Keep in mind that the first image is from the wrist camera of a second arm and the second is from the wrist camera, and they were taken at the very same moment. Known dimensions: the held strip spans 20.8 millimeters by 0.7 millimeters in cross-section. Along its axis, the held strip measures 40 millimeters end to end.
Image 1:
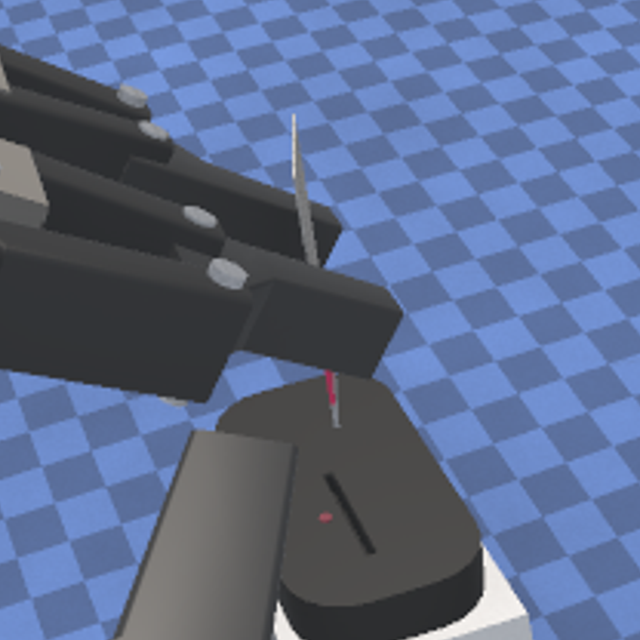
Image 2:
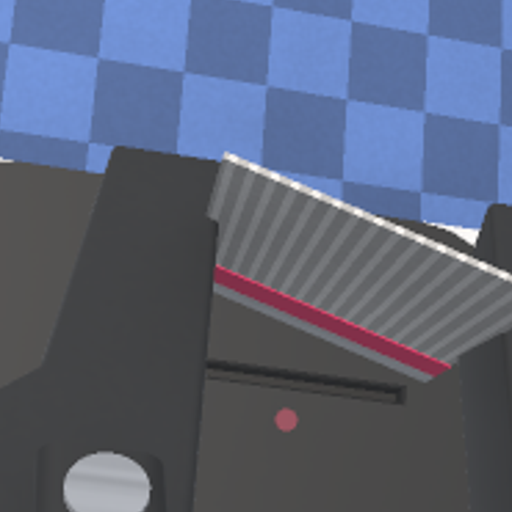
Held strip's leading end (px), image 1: [334, 388]
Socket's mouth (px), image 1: [348, 512]
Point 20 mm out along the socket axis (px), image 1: [334, 406]
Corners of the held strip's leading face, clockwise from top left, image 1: [330, 352], [334, 351], [339, 426], [334, 427]
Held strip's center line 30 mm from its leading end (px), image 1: [304, 207]
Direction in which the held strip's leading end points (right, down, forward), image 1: [0.09, 0.83, 0.54]
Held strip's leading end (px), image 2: [307, 327]
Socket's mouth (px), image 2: [290, 380]
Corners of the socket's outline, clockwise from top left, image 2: [176, 357], [404, 388], [402, 402], [174, 371]
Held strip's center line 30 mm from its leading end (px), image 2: [364, 257]
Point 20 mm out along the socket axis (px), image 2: [324, 345]
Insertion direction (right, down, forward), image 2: [-0.17, 0.32, 0.93]
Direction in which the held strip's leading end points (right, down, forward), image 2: [-0.14, 0.30, 0.94]
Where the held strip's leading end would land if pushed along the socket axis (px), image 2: [272, 368]
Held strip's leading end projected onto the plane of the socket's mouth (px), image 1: [350, 504]

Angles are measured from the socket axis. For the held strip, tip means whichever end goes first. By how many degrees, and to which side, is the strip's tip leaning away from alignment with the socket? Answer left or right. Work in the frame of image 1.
2 degrees, right

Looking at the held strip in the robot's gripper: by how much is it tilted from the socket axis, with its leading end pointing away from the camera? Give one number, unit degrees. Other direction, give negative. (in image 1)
-1

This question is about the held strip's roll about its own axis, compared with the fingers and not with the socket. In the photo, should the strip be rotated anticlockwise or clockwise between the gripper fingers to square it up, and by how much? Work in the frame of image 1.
It should be rotated 16° anticlockwise between the fingers.

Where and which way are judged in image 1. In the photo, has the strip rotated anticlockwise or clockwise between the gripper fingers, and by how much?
It has rotated 16° clockwise between the fingers.

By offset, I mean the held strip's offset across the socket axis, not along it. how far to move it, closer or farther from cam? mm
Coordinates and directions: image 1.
closer, 2 mm

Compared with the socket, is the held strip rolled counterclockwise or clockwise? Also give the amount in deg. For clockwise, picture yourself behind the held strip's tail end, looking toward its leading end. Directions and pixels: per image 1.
Clockwise, 16°

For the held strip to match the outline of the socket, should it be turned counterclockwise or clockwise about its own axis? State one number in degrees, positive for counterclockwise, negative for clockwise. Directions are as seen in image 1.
16
